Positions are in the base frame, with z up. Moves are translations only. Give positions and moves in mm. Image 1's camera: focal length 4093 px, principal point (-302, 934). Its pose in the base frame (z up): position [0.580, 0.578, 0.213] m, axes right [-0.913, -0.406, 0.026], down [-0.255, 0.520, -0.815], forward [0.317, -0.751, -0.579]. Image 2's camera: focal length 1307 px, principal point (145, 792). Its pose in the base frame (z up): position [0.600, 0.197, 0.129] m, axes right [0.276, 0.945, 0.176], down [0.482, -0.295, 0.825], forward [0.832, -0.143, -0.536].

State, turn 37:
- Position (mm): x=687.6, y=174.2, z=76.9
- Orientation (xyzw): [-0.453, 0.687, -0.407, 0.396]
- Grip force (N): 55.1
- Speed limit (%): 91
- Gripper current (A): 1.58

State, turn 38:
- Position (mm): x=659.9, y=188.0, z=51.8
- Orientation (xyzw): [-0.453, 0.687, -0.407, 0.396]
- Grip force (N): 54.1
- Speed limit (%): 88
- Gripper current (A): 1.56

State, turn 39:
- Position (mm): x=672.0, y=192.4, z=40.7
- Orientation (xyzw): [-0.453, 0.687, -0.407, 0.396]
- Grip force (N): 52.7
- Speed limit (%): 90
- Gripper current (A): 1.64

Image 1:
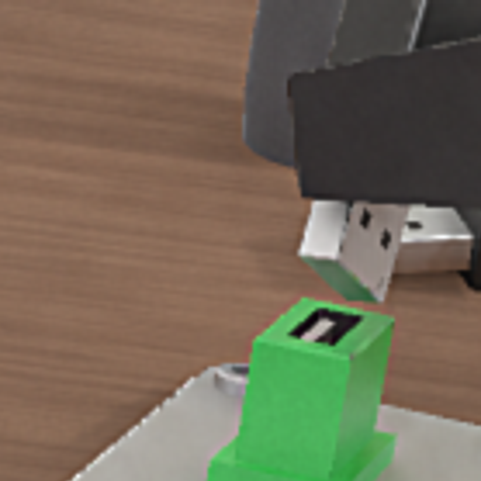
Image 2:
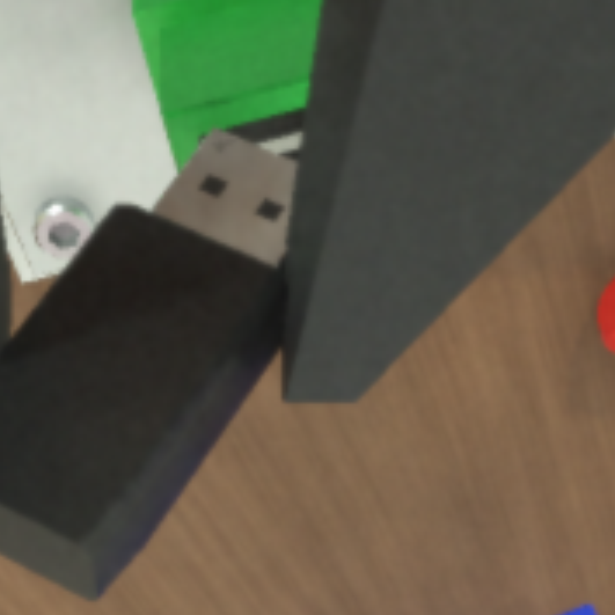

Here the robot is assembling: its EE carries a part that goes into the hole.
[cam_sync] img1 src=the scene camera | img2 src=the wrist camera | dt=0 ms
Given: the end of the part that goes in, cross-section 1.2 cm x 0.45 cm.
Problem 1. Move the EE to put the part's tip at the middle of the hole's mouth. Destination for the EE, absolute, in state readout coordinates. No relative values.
x=672.7, y=193.4, z=35.9

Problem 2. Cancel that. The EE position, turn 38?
x=659.9, y=188.0, z=51.8

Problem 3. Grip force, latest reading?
52.7 N
